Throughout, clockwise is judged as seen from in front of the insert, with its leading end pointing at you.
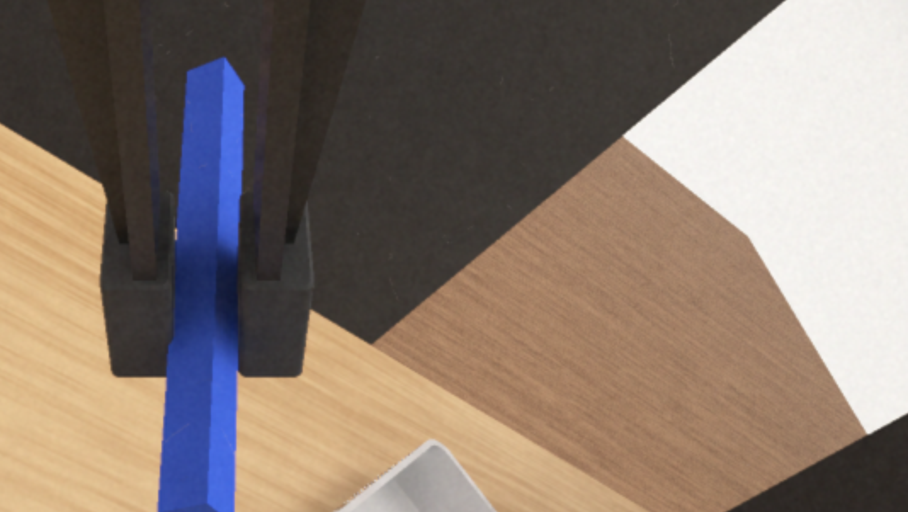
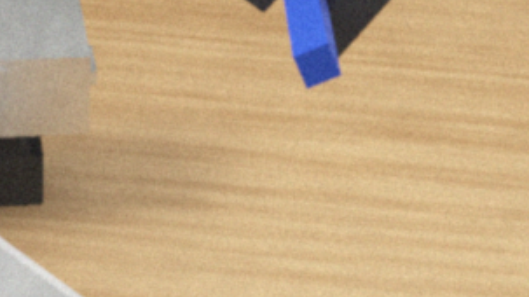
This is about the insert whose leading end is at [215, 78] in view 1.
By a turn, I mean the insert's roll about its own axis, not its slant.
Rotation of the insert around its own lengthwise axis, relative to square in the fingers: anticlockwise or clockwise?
clockwise
